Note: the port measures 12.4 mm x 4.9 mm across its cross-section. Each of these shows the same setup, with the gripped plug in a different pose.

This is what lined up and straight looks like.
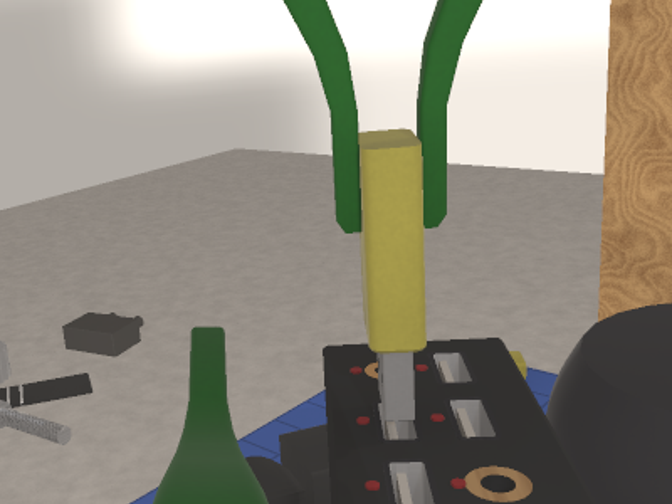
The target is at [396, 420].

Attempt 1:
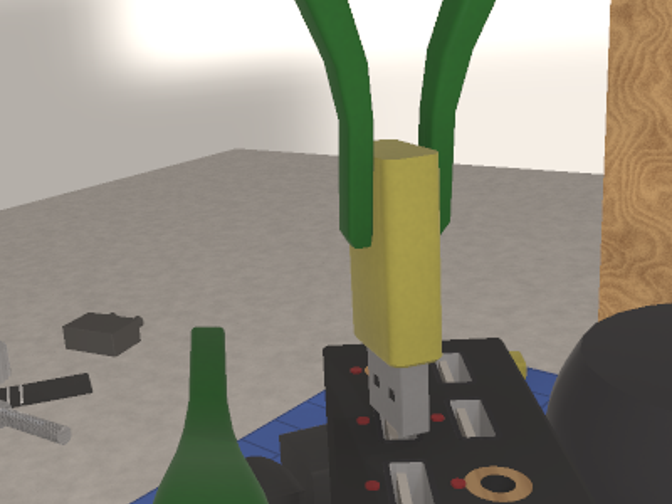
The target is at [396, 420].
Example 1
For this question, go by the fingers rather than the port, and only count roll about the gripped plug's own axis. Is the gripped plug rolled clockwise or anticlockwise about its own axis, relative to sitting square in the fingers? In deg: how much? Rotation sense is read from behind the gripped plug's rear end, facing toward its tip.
0°
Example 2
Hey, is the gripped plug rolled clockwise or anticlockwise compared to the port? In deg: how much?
Anticlockwise, 20°
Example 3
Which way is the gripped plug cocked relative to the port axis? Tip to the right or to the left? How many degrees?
0°
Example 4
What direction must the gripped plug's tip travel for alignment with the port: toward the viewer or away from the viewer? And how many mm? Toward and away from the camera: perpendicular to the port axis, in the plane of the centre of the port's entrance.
Away, 2.9 mm
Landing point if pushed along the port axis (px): [399, 429]
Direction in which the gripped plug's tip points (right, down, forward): [0.10, 0.95, 0.29]

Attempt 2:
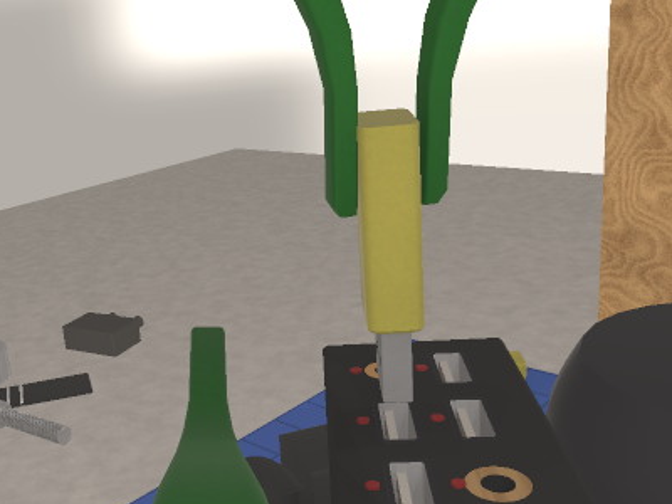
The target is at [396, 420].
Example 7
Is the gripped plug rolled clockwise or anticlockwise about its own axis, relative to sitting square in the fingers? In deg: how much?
Clockwise, 19°
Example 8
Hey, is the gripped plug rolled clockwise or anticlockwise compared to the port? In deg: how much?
0°
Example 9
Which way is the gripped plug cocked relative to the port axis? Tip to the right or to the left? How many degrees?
0°
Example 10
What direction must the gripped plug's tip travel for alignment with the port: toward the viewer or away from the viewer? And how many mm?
Toward, 0.1 mm
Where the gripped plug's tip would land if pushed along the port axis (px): [395, 420]
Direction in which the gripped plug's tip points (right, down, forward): [0.10, 0.95, 0.29]

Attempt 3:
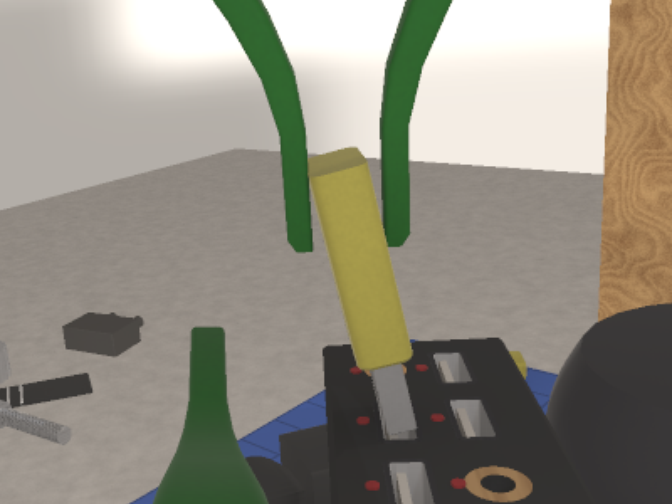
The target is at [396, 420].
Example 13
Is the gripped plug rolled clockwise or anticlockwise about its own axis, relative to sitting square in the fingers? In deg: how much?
Anticlockwise, 4°
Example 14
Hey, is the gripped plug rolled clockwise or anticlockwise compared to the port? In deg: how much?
Anticlockwise, 4°
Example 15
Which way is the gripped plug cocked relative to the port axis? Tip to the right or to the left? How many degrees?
Right, 10°
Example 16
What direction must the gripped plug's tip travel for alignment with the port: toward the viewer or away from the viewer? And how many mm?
Away, 0.2 mm
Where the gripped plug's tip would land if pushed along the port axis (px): [396, 420]
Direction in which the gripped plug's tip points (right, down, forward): [0.27, 0.93, 0.26]

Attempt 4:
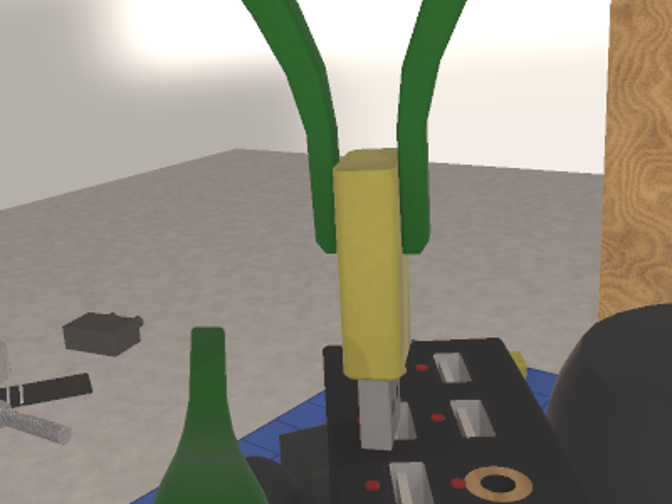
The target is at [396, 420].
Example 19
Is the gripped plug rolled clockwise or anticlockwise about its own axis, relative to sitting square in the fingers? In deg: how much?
0°
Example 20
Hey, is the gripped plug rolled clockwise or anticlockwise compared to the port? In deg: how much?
Clockwise, 13°
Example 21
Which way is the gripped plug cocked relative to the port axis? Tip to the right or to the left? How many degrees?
0°
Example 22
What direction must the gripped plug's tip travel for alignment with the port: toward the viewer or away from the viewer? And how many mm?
Away, 5.7 mm
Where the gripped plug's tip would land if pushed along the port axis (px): [381, 437]
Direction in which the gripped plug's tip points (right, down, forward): [0.10, 0.95, 0.29]

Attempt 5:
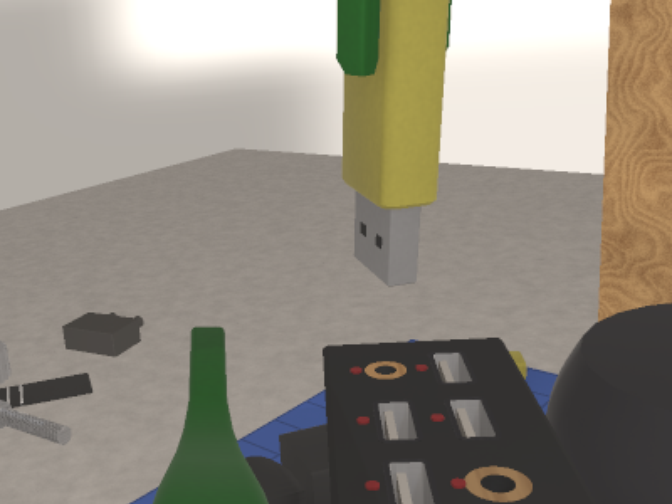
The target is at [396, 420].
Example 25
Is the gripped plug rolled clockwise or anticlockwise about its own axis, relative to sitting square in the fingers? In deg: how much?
Clockwise, 27°
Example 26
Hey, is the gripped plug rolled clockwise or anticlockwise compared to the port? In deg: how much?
Anticlockwise, 20°
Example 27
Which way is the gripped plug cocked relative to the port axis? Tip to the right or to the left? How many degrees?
Left, 4°
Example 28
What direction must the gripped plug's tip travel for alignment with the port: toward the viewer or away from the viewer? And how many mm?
Away, 4.2 mm
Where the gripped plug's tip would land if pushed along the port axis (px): [390, 433]
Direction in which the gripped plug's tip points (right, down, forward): [0.04, 0.92, 0.38]

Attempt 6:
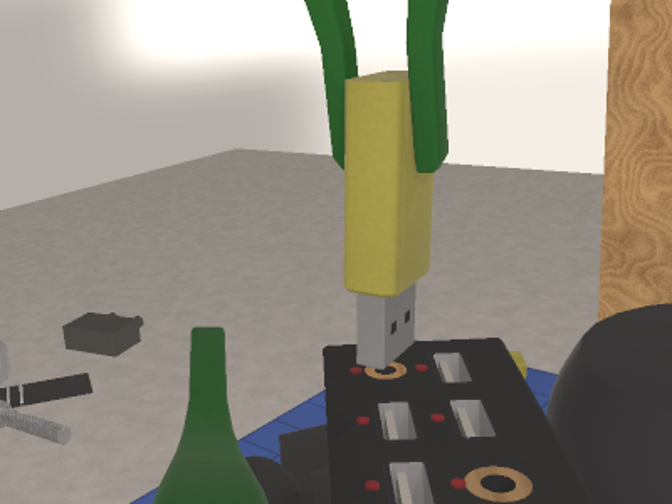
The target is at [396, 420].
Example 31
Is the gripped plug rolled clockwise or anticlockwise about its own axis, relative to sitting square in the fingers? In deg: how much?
0°
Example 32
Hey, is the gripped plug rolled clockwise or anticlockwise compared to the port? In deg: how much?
Clockwise, 29°
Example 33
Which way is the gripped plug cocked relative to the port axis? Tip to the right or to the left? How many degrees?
Left, 3°
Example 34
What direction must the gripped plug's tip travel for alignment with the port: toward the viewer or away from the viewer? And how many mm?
Away, 0.8 mm
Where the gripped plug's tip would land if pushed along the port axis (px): [388, 422]
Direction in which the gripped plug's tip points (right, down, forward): [0.04, 0.95, 0.30]

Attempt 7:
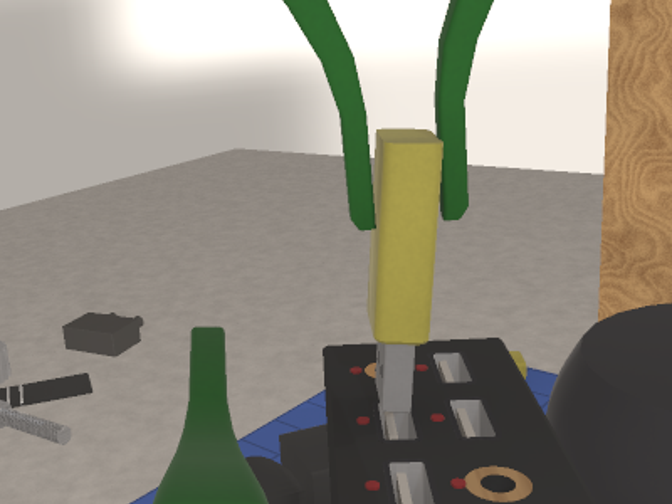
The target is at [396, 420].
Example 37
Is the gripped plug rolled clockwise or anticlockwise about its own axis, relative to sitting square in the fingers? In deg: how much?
0°
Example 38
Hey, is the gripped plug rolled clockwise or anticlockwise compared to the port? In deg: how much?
Anticlockwise, 1°
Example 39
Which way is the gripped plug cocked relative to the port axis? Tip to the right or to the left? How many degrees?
Left, 5°
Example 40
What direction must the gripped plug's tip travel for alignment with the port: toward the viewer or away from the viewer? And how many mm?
Toward, 3.3 mm
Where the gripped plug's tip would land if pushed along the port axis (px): [392, 410]
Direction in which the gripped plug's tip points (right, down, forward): [0.00, 0.96, 0.28]
